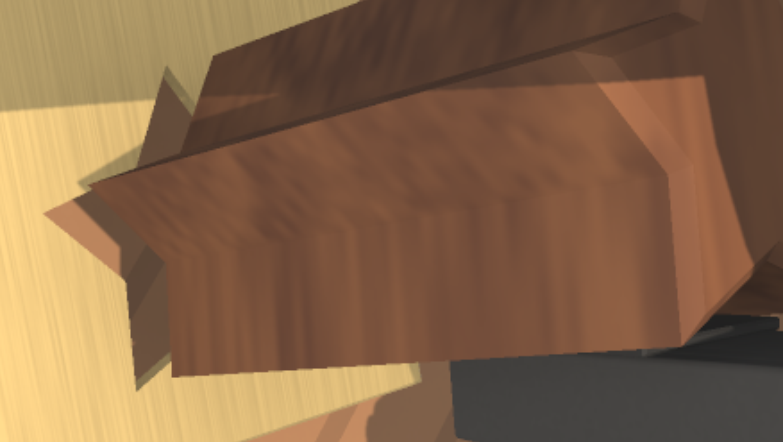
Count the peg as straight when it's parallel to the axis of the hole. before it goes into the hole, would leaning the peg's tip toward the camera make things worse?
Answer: yes
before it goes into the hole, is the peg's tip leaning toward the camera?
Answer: yes
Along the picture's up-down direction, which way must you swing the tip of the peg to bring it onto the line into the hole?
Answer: Upward
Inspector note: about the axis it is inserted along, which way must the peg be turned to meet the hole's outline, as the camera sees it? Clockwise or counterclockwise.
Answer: counterclockwise
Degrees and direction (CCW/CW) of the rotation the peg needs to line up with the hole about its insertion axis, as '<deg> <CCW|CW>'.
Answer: 6 CCW
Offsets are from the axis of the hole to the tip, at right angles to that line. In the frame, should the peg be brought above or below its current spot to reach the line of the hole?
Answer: Below
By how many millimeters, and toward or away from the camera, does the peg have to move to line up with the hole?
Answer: 1.3 mm toward the camera.
